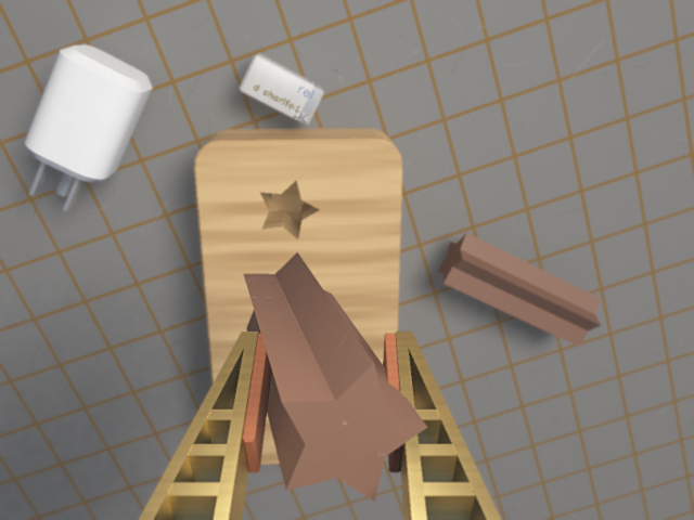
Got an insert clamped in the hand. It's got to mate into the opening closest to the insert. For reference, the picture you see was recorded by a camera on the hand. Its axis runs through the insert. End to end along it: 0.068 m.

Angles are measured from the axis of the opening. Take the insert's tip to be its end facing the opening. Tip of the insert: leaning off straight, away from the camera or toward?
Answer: Away

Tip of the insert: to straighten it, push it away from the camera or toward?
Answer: Toward

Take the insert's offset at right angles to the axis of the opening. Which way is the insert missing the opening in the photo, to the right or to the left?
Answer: It's missing it to the right.

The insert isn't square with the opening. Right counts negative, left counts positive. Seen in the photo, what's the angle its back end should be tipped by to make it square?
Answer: 9°

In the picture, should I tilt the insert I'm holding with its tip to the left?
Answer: No

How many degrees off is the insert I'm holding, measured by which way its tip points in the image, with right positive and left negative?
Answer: -9°

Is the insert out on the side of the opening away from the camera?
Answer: No
